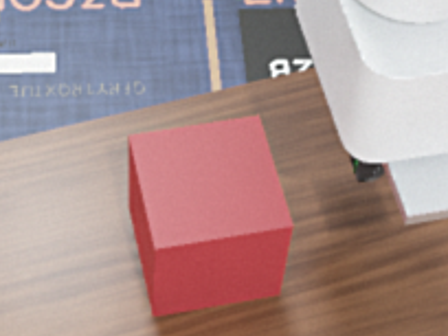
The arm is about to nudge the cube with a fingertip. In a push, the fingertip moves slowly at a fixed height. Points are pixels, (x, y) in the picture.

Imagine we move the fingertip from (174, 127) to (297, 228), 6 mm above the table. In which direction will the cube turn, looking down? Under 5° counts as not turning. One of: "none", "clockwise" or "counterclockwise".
clockwise
